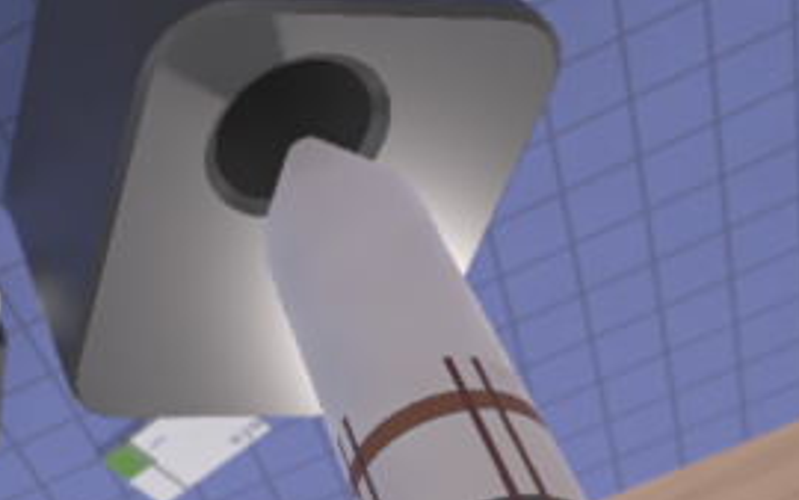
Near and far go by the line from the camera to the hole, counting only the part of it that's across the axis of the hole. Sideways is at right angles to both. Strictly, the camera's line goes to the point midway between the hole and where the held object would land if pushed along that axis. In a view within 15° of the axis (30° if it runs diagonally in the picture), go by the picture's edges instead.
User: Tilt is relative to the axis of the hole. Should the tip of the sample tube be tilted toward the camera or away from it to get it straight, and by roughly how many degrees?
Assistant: Toward the camera, 4°

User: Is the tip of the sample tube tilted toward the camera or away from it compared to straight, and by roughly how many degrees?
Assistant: Away from the camera, 4°

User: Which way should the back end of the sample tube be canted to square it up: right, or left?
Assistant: It should be canted right.

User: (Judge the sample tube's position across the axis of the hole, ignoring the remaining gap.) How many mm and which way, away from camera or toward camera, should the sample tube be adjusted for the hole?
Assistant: 1 mm away from the camera.

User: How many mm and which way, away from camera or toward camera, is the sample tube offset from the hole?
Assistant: 1 mm toward the camera.

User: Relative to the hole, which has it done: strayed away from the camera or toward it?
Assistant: toward
